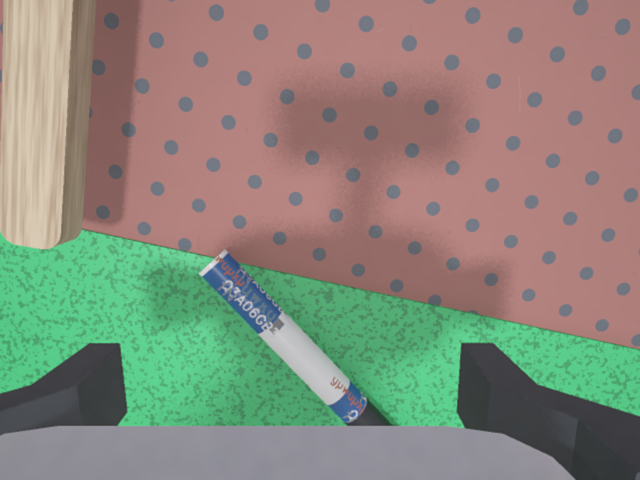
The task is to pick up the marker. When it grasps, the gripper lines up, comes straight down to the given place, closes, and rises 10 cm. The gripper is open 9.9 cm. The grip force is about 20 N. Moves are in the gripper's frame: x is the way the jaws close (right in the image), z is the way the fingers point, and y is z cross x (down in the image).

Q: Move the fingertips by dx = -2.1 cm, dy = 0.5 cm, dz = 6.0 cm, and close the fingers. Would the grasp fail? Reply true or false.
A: true

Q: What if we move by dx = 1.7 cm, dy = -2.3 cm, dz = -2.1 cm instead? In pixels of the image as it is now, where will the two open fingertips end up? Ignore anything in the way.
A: [147, 335] and [565, 335]

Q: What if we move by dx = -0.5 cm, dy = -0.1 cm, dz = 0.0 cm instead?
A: [106, 376] and [440, 375]

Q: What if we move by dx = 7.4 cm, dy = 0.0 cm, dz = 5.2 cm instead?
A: [358, 312] and [599, 312]

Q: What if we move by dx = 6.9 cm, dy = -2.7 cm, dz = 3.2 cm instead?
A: [349, 261] and [629, 260]

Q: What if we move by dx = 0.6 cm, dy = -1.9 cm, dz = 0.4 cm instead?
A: [144, 312] and [477, 311]

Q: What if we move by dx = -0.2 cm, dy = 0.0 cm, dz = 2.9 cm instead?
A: [156, 336] and [429, 336]
